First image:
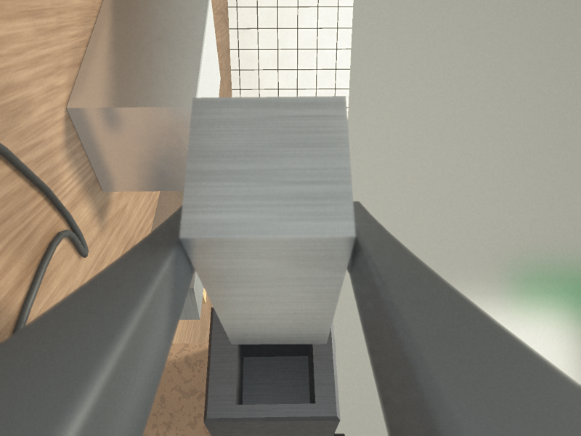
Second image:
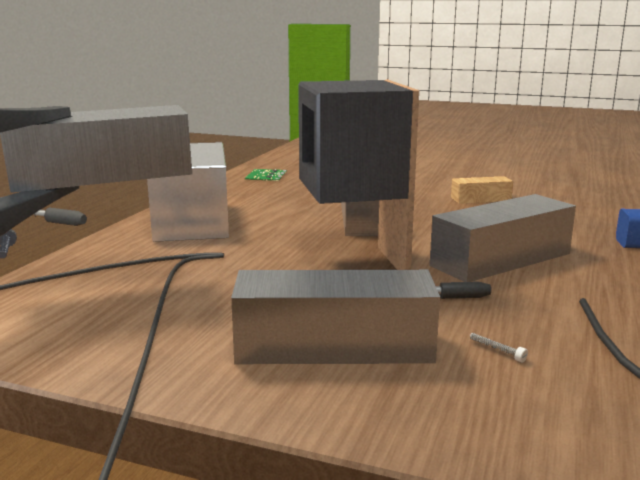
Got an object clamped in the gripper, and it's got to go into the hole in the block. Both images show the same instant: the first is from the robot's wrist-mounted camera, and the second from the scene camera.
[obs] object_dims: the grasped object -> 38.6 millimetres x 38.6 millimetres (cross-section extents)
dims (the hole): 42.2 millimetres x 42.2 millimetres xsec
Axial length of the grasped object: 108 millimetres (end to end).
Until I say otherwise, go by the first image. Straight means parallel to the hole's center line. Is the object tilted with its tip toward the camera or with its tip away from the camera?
It's tilted 7° with its tip away from the camera.
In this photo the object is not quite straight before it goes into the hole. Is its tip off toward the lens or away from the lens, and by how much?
Away from the lens, 7°
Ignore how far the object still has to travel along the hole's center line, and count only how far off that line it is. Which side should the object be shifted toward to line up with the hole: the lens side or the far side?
the lens side
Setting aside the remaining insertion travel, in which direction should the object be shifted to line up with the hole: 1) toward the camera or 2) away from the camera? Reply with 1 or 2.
1
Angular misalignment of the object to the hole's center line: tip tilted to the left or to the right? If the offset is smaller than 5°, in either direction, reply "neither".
neither
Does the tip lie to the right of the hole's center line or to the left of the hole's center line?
Right
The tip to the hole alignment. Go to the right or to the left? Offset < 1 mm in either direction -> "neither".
Left
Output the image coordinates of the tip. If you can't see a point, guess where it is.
(279, 298)
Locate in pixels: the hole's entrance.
(275, 364)
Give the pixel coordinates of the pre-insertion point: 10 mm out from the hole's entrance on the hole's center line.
(275, 358)
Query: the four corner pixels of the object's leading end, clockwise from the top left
(235, 256), (323, 255), (326, 343), (231, 344)
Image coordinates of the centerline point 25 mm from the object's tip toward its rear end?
(277, 278)
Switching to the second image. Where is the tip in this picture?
(185, 138)
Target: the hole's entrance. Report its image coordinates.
(308, 138)
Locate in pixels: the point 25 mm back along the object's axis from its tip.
(146, 142)
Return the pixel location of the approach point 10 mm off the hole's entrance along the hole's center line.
(293, 139)
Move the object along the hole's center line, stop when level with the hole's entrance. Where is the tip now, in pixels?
(307, 134)
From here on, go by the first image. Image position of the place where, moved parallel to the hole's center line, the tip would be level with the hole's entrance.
(279, 359)
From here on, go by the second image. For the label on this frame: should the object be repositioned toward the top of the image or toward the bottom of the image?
Bottom
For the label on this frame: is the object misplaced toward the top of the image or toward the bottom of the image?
Top
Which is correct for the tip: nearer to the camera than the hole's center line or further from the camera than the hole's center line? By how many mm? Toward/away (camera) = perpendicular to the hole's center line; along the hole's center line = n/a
3 mm further
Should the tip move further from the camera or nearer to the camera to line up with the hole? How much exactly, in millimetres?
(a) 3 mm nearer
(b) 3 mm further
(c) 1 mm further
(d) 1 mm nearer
a
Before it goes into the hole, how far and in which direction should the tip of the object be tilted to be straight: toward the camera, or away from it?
7° toward the camera
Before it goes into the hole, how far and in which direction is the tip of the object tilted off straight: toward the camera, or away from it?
7° away from the camera
